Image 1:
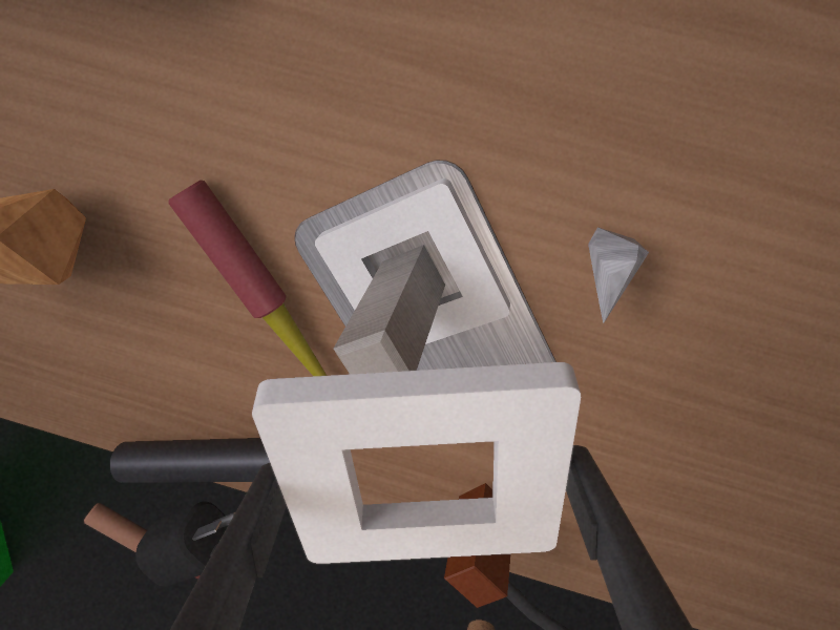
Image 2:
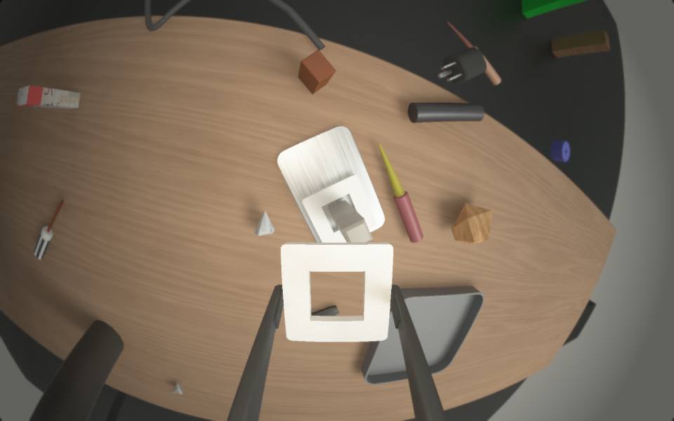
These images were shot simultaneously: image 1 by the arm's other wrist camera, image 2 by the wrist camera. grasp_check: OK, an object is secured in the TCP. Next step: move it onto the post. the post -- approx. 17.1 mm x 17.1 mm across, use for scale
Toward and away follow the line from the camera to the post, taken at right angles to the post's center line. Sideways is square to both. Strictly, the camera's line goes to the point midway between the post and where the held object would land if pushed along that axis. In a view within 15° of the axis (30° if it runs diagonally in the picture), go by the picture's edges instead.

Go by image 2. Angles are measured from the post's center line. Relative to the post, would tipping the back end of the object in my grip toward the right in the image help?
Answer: Yes
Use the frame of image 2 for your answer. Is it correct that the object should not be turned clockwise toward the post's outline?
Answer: Yes
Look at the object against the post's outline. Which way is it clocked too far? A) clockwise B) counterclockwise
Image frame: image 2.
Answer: A
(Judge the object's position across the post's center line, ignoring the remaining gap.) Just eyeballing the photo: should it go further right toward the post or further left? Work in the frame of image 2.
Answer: It should go further right.
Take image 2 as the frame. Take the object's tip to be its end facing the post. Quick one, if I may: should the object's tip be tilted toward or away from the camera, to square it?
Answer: Toward
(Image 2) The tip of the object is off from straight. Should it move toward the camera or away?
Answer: toward
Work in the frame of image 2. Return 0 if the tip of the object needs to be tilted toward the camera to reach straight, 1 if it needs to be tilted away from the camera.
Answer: 0
